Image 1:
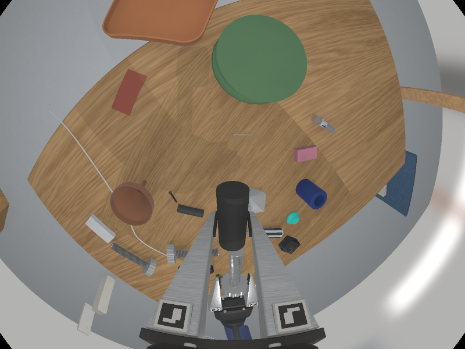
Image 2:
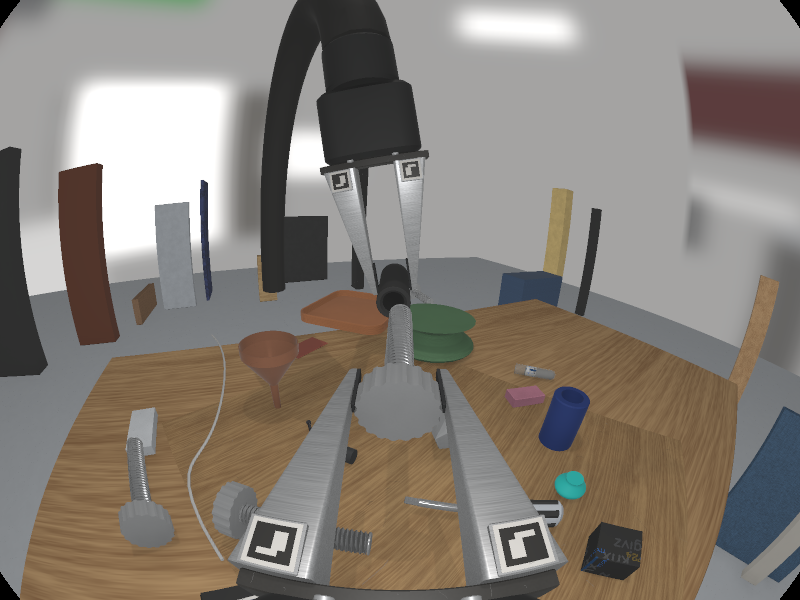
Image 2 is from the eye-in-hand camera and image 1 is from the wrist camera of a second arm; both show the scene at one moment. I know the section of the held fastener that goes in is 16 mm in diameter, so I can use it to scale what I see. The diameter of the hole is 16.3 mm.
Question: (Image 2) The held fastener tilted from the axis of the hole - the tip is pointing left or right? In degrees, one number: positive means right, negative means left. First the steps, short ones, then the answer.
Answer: Tip at [400, 313]
50 mm back along its center line: [399, 356]
If it were straight, that would be at [400, 353]
The difference has a component of 1.1 px left
At about 1.82 px/mm, that's 1.1 / 1.82 = 0.6 mm
Its tail end leans asin(0.6 / 50) = 1° that way, so its tip points right
So: +1

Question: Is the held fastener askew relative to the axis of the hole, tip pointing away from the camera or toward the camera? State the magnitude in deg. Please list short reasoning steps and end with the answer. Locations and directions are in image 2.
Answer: If it were straight, the held fastener would be seen about 26° from end-on
It's seen about 28° from end-on
Its tail end leans 28 - 26 = 2° away from the camera, so its tip points toward the camera
So: 2 degrees toward

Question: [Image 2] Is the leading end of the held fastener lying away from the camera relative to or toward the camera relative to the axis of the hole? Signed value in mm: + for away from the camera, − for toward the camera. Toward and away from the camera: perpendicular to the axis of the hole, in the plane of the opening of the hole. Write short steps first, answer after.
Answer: Image 2: tip at [400, 313], hole at [393, 303]
Image 1: tip at [236, 250], hole at [232, 241]
Let g be the gap along the axis, d the offset away from image 2's camera, and s the offset to the right in image 2
s ≈ 5.2 mm
In image 2 it looks 7.1 mm out along the axis: 0.4 g + 0.91 d - 0.03 s = 7.1
In image 1 it looks 9.7 mm out along the axis: 0.65 g - 0.75 d - 0.13 s = 9.7
Solving: g = 16.7 mm, d = 0.6 mm
So: +0.6

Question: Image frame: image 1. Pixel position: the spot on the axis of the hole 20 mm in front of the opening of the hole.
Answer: [232, 253]

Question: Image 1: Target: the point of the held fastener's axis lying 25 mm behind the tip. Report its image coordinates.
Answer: [235, 262]

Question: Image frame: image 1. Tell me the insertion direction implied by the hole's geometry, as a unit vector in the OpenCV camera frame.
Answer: [0.01, -0.88, -0.47]

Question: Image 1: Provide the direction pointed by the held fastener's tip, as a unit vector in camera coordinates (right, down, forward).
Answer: [0.03, -0.87, -0.49]

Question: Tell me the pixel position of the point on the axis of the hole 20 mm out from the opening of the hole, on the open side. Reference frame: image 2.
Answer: [392, 314]

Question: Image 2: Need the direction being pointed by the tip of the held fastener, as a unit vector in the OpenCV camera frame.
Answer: [0.01, -0.42, 0.91]

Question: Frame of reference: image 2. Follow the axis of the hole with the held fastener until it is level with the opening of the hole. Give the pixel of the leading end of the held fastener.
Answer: [400, 303]

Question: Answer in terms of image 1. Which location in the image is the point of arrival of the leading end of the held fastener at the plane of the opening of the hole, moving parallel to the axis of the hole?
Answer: [237, 240]
